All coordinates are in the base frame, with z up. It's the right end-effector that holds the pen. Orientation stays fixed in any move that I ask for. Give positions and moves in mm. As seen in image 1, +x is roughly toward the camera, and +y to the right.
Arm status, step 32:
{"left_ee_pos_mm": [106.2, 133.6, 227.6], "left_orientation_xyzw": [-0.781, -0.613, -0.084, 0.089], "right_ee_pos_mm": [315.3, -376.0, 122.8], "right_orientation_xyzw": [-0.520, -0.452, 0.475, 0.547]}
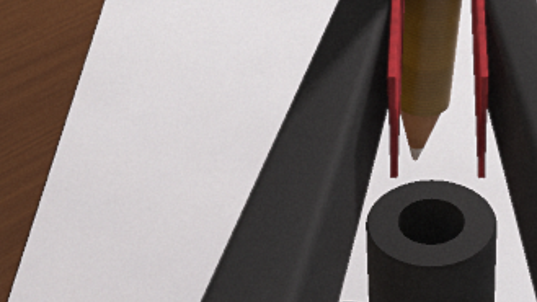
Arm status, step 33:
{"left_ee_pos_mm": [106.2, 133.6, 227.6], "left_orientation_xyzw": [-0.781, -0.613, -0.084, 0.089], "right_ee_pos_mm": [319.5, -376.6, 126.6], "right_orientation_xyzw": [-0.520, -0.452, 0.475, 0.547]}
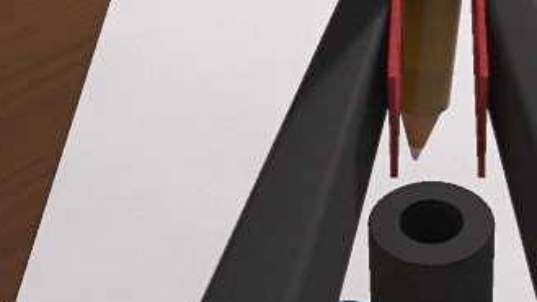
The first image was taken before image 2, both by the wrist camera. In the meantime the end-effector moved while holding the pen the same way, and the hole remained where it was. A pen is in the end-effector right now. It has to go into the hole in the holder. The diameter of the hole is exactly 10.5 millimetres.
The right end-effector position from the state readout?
[319.5, -376.6, 126.6]

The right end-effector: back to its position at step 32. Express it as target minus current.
[-4.2, 0.6, -3.8]
